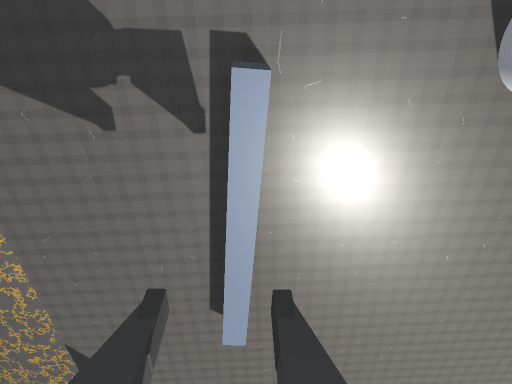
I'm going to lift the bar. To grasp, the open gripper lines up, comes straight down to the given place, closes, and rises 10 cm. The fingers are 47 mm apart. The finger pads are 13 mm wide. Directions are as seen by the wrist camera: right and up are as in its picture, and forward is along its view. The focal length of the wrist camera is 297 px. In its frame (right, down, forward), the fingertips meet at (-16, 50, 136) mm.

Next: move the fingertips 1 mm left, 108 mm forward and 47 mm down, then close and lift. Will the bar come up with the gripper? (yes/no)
no

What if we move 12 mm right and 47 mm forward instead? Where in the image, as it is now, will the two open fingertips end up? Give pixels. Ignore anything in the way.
(210, 272) and (286, 272)

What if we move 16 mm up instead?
(168, 264) and (271, 265)

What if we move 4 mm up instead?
(168, 292) and (271, 292)

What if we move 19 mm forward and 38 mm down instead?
(178, 361) and (269, 360)
